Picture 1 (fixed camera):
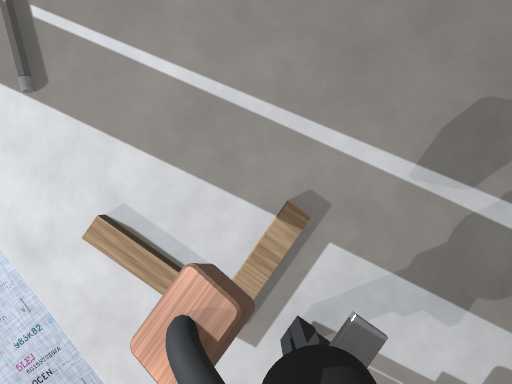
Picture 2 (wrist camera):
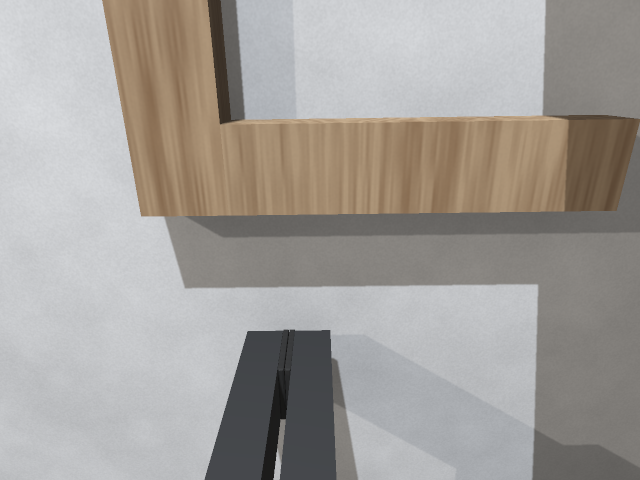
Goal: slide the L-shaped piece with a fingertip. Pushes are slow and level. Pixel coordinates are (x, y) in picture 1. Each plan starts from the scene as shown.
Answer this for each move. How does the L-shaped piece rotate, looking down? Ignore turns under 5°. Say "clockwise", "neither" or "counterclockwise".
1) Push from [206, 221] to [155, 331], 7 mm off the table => counterclockwise
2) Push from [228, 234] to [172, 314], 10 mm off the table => neither
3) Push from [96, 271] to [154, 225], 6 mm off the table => clockwise
